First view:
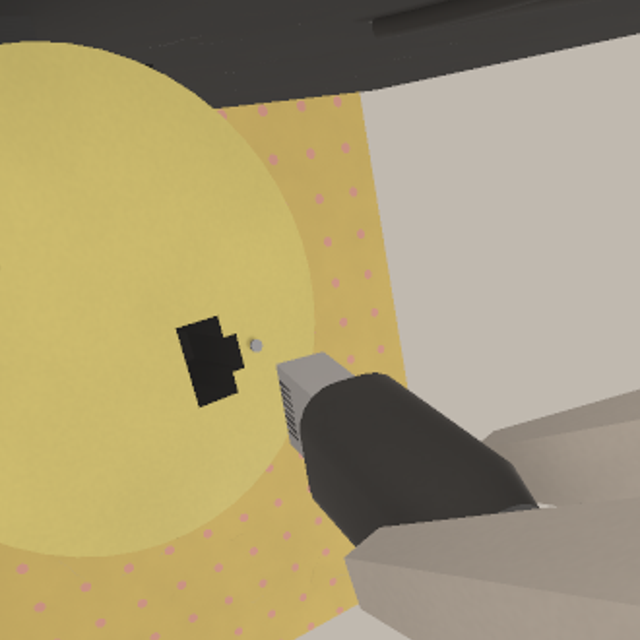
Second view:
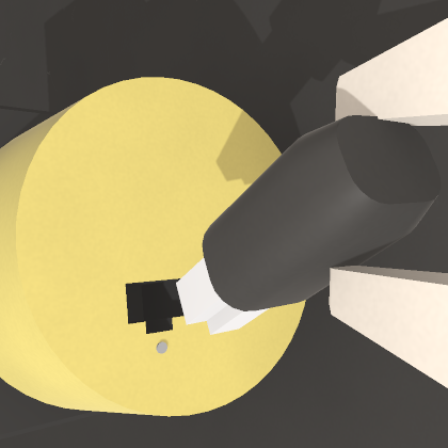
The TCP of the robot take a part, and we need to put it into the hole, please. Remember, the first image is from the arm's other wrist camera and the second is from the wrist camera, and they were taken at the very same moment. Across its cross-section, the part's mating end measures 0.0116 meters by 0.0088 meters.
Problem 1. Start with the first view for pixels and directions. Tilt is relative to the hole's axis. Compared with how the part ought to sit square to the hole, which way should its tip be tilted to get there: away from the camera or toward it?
Toward it
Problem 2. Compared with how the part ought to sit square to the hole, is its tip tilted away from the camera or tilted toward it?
Away from the camera
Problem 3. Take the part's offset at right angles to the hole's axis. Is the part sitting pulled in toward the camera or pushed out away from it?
Pushed out away from the camera, 2.4 mm.
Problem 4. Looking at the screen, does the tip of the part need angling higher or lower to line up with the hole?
Lower
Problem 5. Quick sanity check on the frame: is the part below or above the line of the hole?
Below
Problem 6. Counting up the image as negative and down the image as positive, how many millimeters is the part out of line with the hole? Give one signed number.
+2.3 mm
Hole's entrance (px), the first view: (208, 361)
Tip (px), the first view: (305, 397)
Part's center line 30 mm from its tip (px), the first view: (419, 500)
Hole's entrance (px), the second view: (157, 300)
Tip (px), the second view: (215, 298)
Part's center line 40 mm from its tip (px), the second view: (366, 178)
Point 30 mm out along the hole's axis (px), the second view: (267, 284)
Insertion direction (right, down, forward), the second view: [-0.76, 0.19, 0.63]
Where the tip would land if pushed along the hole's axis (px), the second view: (142, 307)
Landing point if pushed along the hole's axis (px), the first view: (219, 380)
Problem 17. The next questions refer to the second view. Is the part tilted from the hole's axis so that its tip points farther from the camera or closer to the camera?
Farther
